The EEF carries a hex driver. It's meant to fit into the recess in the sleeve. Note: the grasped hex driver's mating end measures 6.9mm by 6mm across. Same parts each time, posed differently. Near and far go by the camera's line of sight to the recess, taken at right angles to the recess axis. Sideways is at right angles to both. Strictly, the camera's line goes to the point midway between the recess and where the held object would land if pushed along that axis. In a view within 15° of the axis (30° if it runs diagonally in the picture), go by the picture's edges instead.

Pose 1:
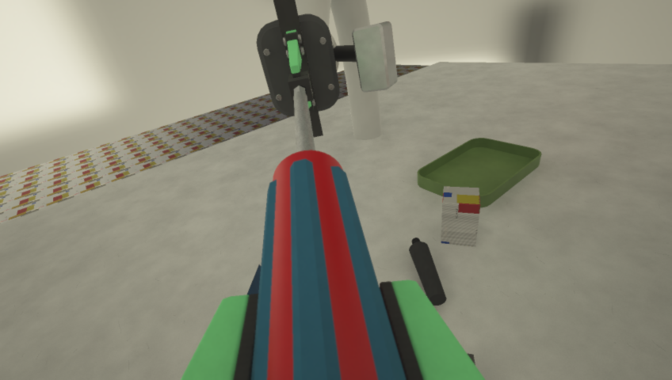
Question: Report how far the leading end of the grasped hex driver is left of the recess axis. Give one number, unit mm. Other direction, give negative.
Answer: 0.5
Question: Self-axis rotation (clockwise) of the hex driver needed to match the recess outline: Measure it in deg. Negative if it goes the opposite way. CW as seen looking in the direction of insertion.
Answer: -6
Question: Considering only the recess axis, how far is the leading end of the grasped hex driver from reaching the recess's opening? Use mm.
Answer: Unclear when looking along the axis: about 0 to 15 mm. A side view would help.

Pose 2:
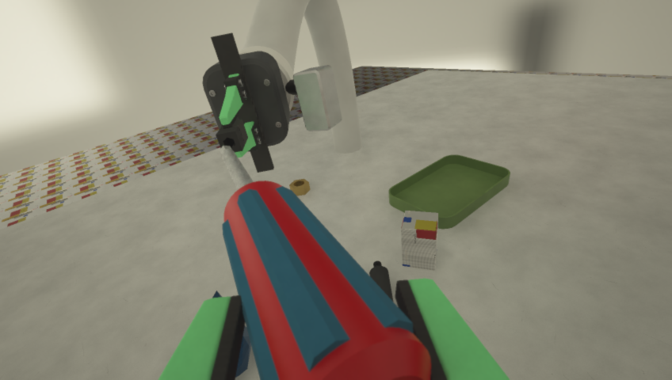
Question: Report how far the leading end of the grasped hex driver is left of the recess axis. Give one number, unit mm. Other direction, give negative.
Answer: -0.4
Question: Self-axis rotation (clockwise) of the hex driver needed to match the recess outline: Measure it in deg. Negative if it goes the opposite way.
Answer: 6
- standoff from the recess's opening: 13.6 mm
